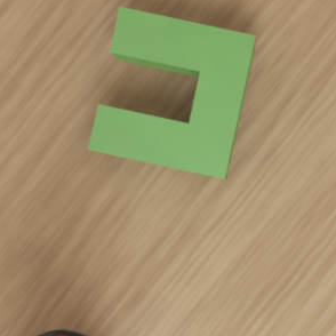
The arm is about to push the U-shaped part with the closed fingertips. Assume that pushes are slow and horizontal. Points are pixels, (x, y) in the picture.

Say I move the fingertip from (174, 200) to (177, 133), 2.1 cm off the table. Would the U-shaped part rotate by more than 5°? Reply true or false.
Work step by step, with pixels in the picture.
In the picture, it goes mostly up.
The center of mass is at (181, 97).
The push's line passes through the center of mass.
Pushing up, through the center of mass, slides it with almost no turn.
Answer: false
